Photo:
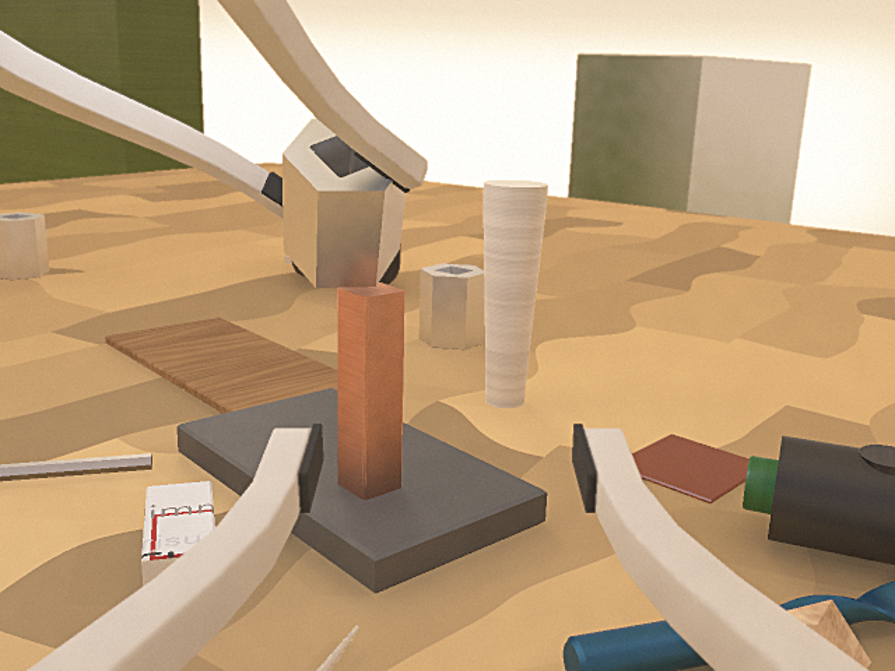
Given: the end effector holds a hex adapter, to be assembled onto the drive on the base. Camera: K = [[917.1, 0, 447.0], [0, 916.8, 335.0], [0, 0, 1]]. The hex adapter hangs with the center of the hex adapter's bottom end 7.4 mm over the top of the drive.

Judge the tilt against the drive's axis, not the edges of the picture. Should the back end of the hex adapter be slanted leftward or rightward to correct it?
It should be slanted leftward.
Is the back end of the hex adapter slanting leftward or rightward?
It slants rightward.
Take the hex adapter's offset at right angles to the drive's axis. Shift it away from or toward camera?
Toward
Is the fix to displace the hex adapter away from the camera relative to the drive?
No
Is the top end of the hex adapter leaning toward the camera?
Yes
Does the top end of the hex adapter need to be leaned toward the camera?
No
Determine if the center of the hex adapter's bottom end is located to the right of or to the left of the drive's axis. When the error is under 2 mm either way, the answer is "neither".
Left
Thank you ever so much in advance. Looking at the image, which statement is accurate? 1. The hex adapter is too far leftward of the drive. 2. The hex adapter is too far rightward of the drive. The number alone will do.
1
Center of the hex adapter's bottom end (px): x=342, y=251
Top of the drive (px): x=371, y=289
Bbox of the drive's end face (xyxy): [335, 281, 406, 297]
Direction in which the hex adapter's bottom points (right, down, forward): [-0.12, 0.63, 0.76]
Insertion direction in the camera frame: [-0.03, 0.96, 0.28]
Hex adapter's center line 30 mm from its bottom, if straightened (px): x=342, y=133
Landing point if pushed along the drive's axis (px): x=342, y=278
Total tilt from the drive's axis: 34°
